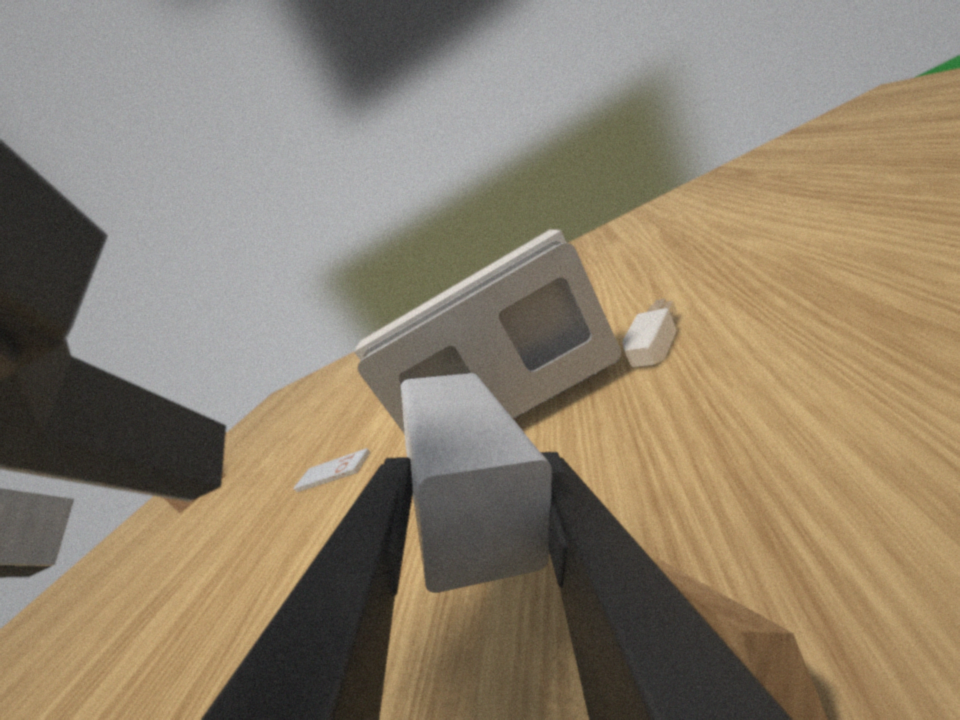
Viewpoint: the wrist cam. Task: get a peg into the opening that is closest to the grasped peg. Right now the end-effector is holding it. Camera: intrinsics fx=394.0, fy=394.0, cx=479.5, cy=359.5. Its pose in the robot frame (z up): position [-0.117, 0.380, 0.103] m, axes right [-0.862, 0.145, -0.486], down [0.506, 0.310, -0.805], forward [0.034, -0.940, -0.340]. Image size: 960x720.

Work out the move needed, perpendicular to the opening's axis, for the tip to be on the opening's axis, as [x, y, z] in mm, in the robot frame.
[0.8, 0.0, -1.4]
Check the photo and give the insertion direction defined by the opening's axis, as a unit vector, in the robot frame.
[-0.04, -1.00, 0.00]
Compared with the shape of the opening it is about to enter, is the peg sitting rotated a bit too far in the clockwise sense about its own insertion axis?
Yes
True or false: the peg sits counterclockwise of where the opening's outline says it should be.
False.
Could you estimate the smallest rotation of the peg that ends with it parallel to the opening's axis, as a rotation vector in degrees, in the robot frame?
[0, 0, -9]
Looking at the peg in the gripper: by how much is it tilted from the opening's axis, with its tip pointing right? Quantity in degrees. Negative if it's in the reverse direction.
-8
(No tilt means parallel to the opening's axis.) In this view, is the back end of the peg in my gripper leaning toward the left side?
No
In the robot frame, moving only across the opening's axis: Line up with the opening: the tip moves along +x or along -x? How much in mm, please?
+x, 0.8 mm
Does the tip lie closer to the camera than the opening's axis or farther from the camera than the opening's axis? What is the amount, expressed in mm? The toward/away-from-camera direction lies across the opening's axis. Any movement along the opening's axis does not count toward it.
closer, 1.6 mm
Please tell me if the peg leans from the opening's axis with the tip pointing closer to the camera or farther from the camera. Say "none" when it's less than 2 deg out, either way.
farther
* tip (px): (442,413)
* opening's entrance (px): (441,385)
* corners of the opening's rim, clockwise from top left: (395,376), (452,343), (485,395), (430,425)
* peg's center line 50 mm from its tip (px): (471,485)
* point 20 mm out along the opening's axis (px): (442,405)
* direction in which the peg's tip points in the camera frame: [-0.24, -0.25, 0.94]
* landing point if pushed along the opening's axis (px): (441,382)
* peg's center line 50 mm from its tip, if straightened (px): (445,501)
